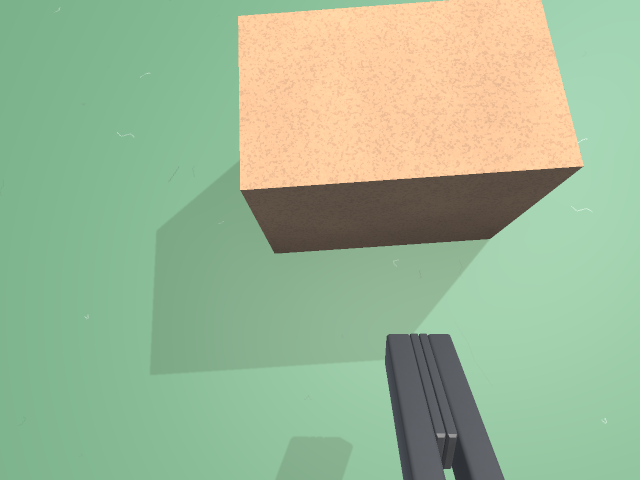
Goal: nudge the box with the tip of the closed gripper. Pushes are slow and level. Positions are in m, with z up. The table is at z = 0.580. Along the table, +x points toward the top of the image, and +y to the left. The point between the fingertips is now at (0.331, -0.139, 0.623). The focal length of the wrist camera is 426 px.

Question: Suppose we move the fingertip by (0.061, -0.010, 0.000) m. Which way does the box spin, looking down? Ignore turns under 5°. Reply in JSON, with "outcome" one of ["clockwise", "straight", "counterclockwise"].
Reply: {"outcome": "counterclockwise"}

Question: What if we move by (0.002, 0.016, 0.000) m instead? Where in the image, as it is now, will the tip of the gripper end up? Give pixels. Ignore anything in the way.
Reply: (359, 340)

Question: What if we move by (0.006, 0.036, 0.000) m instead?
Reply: (289, 328)

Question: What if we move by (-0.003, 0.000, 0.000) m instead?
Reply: (417, 358)

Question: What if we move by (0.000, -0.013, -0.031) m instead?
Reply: (435, 350)

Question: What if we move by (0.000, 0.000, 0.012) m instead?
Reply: (425, 347)
